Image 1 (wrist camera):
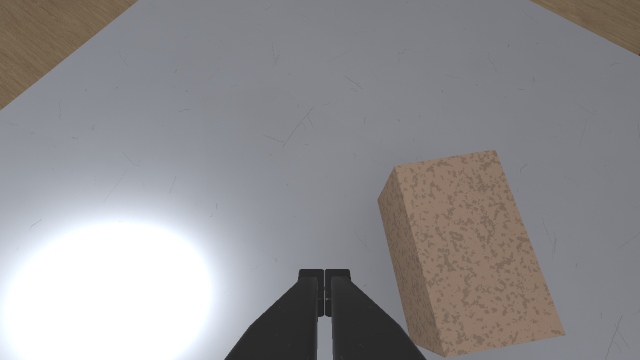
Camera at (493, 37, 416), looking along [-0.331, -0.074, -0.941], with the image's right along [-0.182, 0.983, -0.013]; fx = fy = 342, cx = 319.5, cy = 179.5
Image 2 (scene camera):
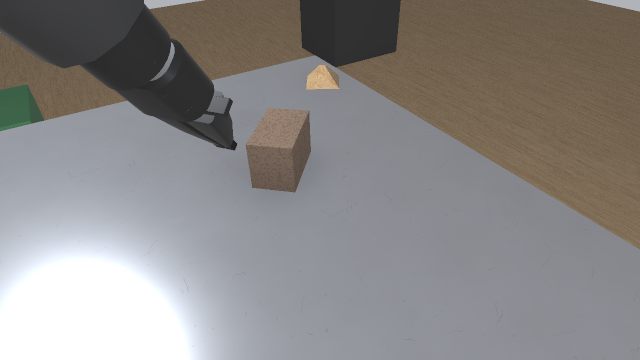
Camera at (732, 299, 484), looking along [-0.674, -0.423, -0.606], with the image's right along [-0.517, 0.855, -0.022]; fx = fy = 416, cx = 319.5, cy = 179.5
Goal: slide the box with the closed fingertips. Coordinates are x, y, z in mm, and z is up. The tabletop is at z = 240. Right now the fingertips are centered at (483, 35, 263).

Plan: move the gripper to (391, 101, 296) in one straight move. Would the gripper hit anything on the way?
Yes

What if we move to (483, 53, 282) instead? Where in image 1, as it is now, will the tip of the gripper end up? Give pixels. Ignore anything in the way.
(373, 282)

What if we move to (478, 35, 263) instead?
(326, 266)
